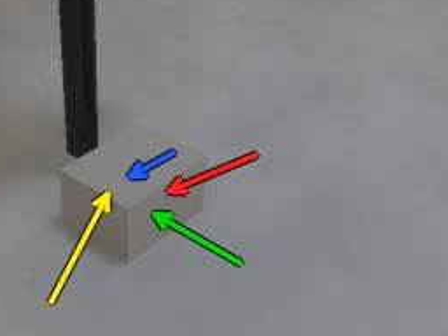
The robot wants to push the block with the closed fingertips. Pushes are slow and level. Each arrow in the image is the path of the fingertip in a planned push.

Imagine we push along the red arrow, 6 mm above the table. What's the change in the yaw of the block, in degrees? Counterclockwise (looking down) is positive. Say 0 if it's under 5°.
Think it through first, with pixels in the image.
The push goes from (255, 155) to (169, 191).
In the image, it goes mostly left.
The center of mass is at (134, 190). Projected to the push's height, it's at (134, 205).
The push's line passes through the center of mass.
Pushing left, through the center of mass, slides it with almost no turn.
Answer: 0
